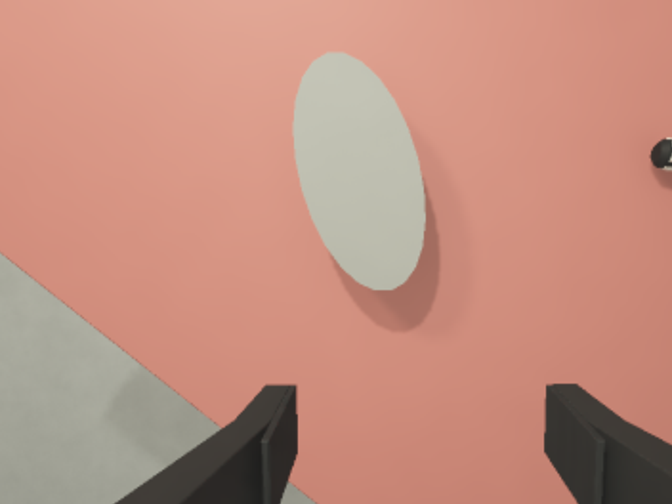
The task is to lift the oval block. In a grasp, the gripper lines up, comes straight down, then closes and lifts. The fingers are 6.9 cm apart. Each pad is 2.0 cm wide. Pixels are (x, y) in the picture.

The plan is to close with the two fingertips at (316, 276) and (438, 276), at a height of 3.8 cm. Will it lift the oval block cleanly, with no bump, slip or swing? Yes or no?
No
